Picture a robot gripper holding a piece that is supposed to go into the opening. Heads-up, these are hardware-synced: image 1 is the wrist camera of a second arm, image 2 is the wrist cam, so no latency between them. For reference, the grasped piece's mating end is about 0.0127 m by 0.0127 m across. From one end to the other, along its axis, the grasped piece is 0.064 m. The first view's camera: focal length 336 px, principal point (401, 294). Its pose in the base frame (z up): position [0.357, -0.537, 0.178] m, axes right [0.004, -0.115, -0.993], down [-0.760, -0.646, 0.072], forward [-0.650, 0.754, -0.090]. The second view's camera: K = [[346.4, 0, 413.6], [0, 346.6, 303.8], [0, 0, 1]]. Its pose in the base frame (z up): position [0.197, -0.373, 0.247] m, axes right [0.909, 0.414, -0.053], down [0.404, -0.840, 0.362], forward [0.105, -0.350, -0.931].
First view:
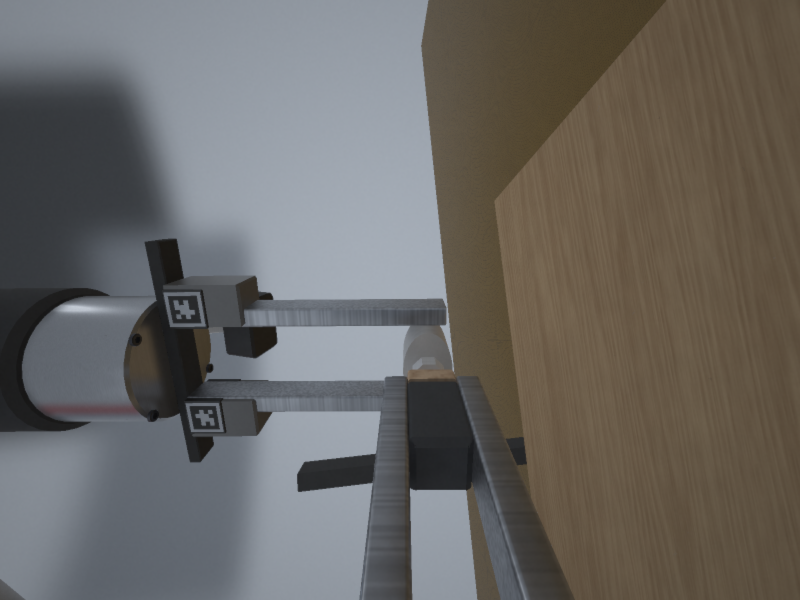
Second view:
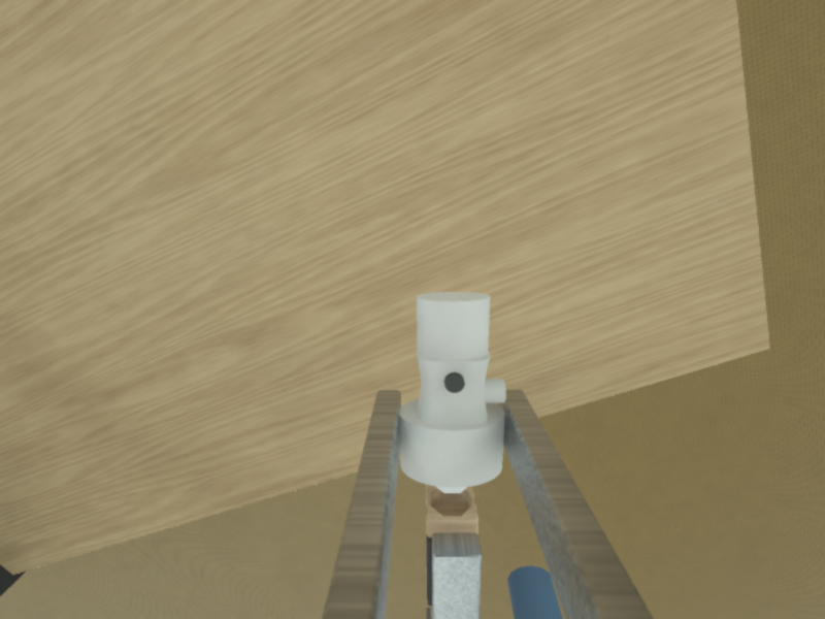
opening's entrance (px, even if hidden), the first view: (430, 389)
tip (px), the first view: (428, 378)
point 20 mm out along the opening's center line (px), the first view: (426, 365)
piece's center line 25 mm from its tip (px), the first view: (425, 352)
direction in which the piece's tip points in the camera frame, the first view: [-0.01, 0.26, -0.97]
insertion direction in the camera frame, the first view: [-0.01, 0.26, -0.97]
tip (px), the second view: (450, 479)
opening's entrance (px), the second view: (450, 499)
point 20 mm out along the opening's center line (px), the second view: (451, 449)
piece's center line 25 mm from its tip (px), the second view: (451, 414)
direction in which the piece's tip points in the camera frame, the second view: [0.02, 0.97, 0.25]
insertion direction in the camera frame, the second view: [0.02, 0.97, 0.25]
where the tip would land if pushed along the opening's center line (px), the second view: (450, 499)
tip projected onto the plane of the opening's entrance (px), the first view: (430, 389)
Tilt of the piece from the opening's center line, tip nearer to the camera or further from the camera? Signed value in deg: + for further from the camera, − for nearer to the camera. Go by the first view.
0
